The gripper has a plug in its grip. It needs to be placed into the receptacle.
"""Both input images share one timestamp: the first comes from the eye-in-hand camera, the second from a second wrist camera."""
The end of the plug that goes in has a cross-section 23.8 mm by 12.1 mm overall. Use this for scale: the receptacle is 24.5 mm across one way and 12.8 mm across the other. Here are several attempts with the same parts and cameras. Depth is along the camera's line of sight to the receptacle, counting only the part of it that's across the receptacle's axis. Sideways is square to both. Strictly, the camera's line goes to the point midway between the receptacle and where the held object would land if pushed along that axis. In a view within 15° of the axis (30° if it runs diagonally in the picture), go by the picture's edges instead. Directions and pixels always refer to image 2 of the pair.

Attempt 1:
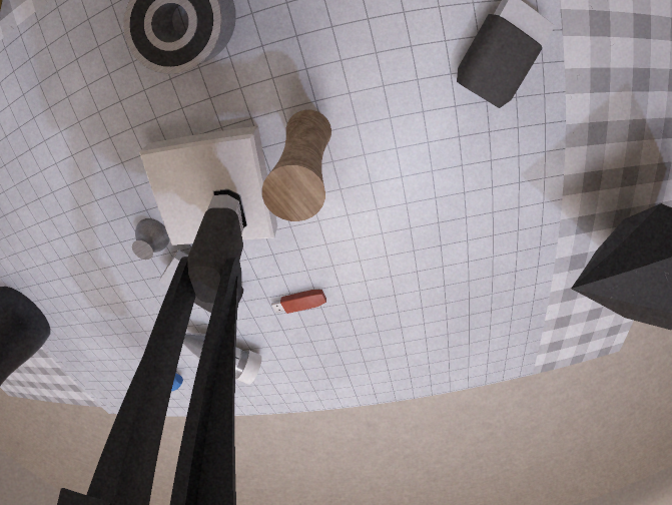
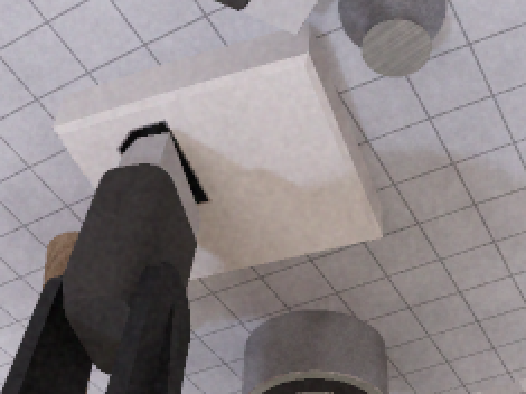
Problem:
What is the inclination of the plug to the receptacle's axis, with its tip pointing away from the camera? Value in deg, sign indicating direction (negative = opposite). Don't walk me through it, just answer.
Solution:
+4
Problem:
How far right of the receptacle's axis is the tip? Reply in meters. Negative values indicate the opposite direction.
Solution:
0.000
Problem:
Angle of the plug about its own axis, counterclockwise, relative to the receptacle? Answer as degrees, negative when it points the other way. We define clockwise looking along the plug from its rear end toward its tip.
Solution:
-6

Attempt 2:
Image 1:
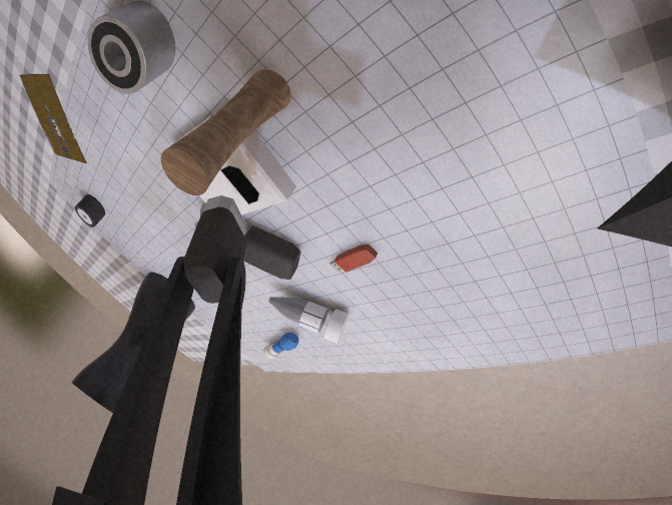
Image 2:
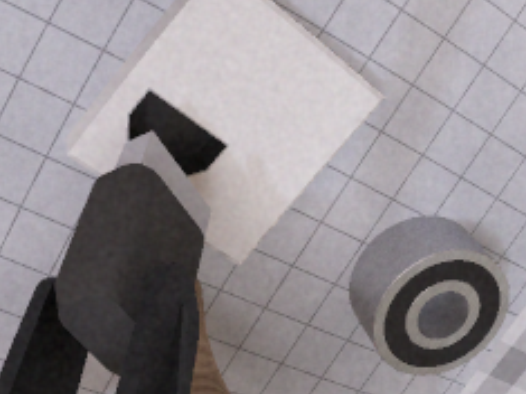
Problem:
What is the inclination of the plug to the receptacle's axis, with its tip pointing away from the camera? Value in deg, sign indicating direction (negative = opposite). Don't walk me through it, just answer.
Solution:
-9
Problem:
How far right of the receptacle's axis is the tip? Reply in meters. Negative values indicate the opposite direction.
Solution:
-0.006
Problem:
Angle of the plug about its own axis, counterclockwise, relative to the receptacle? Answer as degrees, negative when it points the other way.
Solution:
-18

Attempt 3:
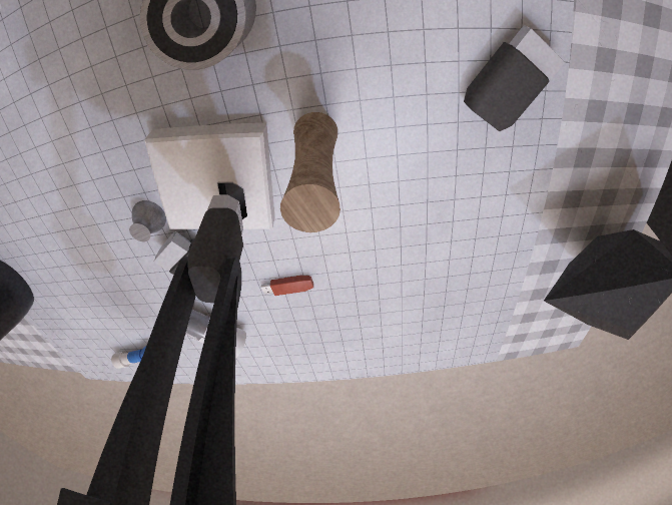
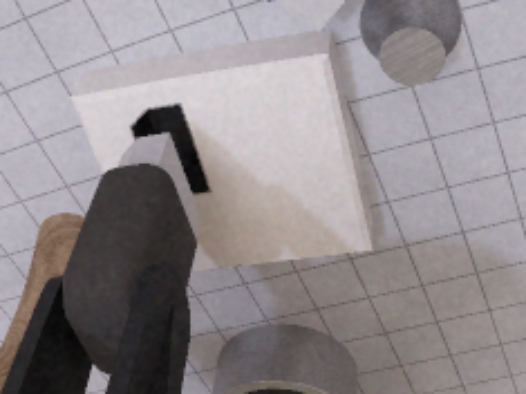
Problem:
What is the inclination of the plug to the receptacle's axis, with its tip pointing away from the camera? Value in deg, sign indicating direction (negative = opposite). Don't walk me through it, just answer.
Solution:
0
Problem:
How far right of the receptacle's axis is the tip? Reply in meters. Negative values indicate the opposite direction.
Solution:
0.000
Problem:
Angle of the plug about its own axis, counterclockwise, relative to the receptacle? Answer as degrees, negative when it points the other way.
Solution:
0

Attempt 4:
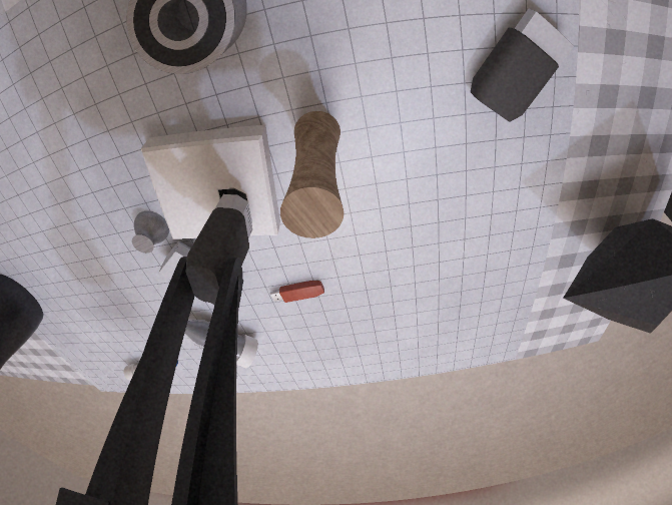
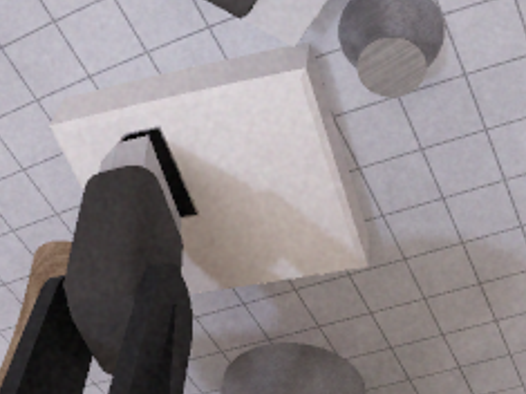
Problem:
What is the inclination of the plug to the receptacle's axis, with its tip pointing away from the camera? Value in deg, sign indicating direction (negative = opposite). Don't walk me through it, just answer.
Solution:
+5
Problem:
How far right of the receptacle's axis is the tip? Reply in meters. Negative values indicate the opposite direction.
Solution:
-0.002
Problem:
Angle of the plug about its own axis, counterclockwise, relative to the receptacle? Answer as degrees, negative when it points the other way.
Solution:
-3

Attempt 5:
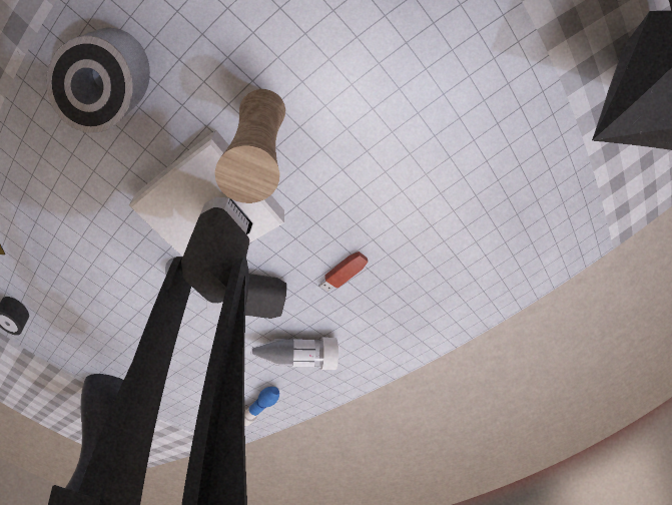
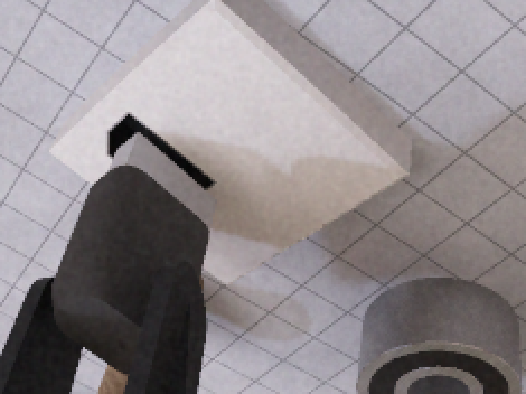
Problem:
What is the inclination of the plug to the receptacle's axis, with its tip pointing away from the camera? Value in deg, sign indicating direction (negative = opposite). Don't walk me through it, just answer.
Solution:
+5
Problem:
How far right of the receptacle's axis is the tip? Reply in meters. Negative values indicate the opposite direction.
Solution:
+0.003
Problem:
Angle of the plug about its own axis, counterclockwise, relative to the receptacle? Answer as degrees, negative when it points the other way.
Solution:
-3

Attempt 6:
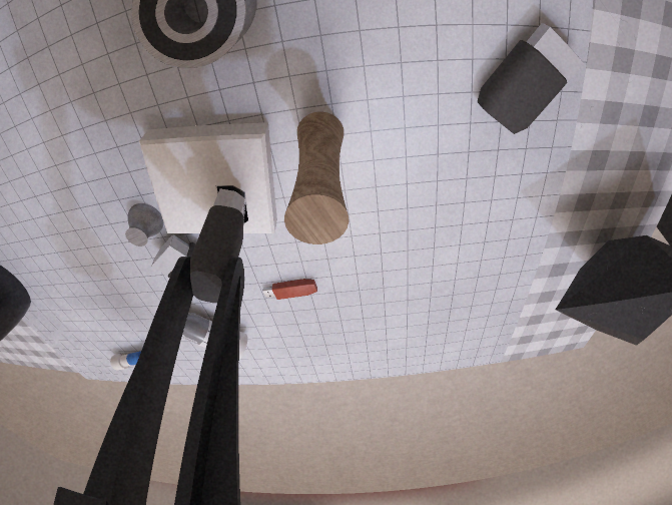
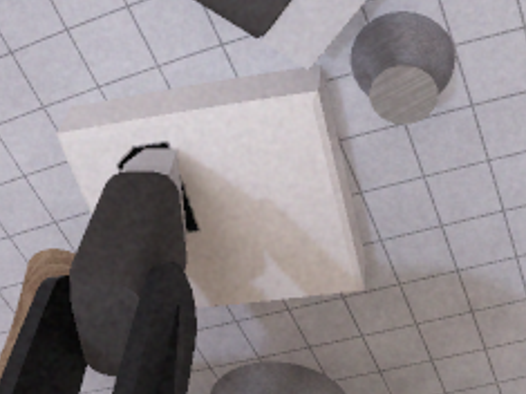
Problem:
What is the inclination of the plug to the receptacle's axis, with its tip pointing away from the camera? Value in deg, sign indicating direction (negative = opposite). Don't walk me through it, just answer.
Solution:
+6
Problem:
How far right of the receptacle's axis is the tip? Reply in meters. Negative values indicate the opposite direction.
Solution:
0.000
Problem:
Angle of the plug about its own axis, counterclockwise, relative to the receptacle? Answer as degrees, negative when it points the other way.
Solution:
-11
